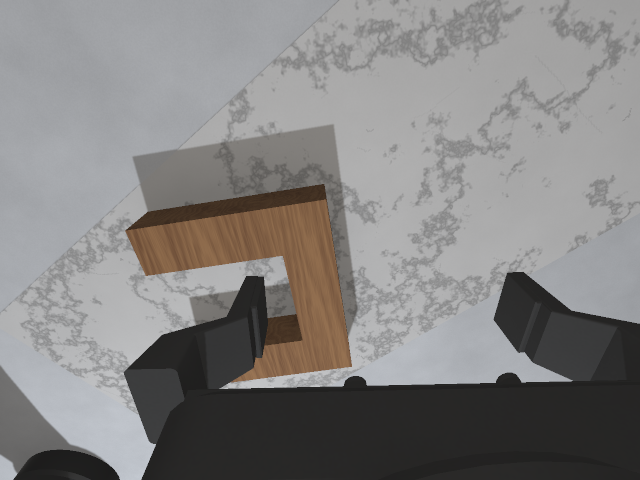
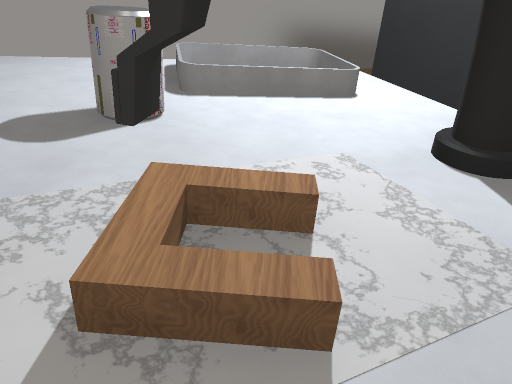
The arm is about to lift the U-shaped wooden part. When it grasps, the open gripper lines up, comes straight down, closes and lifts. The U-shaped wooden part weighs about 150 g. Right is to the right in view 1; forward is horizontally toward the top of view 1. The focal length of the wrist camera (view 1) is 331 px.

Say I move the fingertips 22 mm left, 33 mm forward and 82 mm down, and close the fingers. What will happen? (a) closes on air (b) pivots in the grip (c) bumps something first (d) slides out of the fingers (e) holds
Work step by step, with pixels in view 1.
Open fingertips: [239, 159] and [398, 158]
Their height above the table: 16 mm
Way in: clear.
Between the pads: nothing. They close 8 mm to the side of it.
Answer: a

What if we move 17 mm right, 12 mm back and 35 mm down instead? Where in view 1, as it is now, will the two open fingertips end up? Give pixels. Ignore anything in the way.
[311, 276] and [490, 274]

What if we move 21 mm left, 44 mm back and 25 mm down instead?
[236, 342] and [411, 339]
